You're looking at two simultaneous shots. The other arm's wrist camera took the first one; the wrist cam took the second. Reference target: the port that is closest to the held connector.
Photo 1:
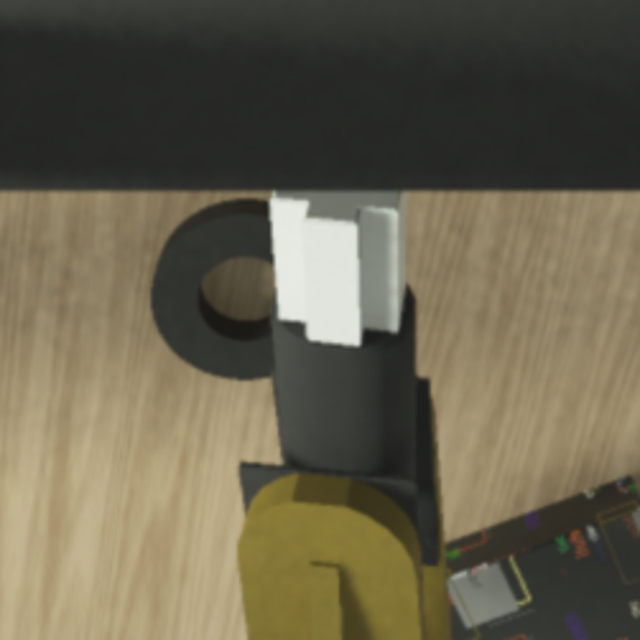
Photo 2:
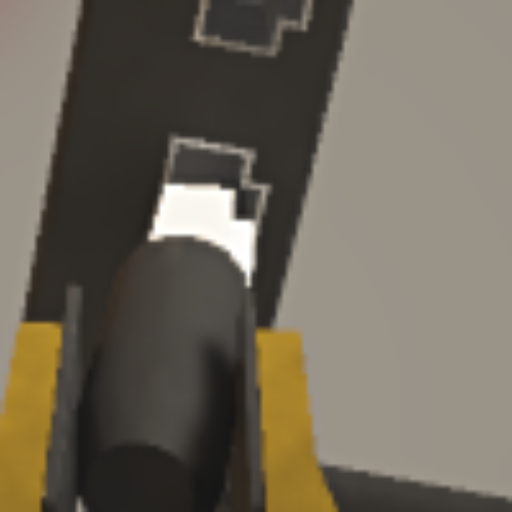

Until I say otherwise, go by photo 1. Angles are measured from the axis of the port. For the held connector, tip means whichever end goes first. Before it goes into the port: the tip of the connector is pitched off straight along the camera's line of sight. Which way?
Toward the lens

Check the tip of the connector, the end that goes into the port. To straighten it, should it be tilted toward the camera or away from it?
Away from it

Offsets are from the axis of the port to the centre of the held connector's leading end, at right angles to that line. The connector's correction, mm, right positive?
-1.8 mm

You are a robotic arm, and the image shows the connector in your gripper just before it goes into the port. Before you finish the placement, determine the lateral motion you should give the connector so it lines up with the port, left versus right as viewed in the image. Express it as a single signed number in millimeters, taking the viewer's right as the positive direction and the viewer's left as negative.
-1.8 mm
